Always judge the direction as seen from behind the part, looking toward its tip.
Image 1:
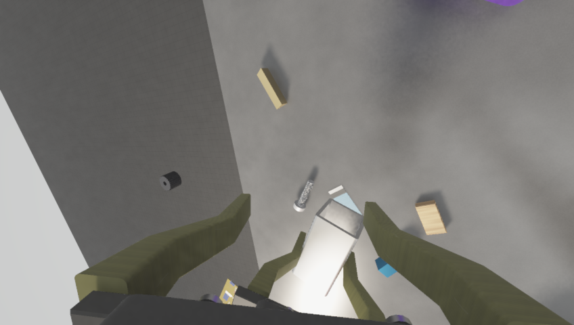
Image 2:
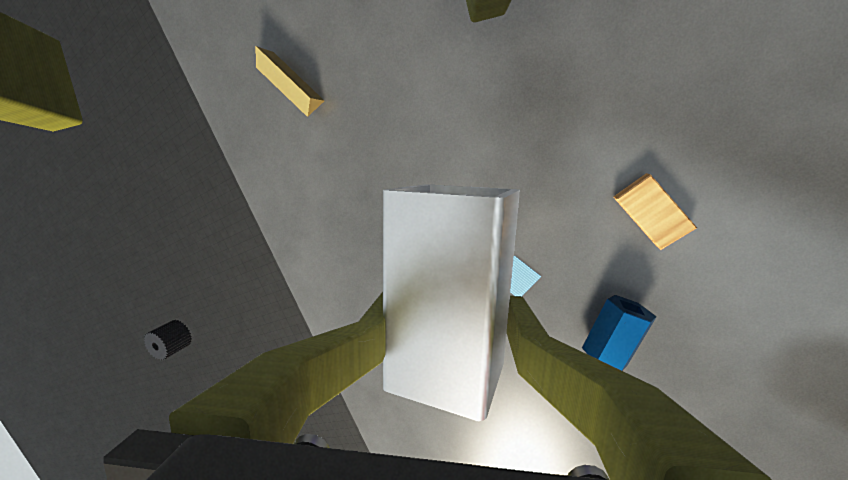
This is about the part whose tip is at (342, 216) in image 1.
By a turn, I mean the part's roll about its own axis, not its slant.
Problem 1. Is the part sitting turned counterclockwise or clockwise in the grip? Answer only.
Counterclockwise
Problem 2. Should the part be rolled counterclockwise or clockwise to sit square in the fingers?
Clockwise
